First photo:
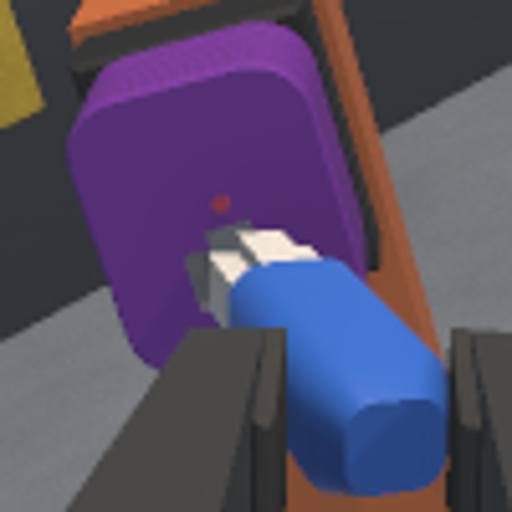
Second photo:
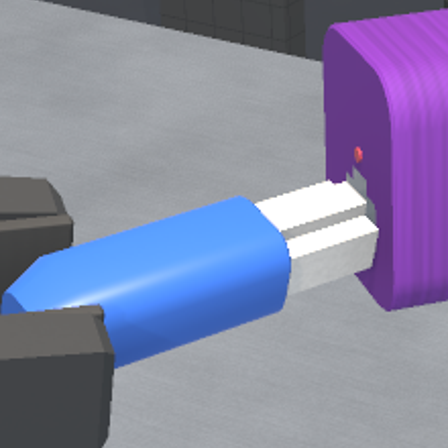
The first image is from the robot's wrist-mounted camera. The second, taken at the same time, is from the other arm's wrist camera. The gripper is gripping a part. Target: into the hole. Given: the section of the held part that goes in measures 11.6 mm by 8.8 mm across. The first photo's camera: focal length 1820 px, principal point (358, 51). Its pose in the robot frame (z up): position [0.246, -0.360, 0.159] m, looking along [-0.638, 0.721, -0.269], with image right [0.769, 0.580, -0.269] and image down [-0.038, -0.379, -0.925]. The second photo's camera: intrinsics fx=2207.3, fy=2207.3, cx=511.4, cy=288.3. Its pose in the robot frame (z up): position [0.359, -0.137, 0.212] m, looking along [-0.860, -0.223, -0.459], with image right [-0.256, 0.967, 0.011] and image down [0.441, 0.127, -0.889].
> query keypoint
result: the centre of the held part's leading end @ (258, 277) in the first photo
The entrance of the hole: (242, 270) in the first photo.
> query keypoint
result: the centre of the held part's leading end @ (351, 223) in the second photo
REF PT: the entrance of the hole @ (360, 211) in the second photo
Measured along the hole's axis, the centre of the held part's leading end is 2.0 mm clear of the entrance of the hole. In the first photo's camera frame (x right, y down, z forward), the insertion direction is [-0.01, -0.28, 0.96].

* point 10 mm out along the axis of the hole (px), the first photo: (237, 306)
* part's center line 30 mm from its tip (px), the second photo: (162, 285)
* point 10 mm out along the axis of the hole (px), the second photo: (291, 223)
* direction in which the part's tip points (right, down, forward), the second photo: [0.77, -0.28, 0.58]
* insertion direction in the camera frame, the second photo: [0.92, -0.17, 0.35]
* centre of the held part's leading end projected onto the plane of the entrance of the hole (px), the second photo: (365, 220)
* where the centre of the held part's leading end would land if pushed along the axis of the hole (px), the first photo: (259, 270)
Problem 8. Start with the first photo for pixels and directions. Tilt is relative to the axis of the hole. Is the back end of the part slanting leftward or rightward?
It slants rightward.
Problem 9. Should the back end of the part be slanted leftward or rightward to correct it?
It should be slanted leftward.
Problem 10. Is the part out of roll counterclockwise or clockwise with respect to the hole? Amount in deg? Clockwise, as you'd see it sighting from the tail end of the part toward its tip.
clockwise, 16.1°
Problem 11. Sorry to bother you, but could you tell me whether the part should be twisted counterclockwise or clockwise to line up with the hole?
Counterclockwise
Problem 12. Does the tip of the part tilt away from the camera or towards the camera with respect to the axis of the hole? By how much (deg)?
away, 7.3°
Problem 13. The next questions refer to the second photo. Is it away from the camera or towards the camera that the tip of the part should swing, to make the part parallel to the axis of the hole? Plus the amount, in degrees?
towards, 15.7°
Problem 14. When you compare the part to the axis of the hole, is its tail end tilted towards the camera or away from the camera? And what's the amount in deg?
towards, 15.7°
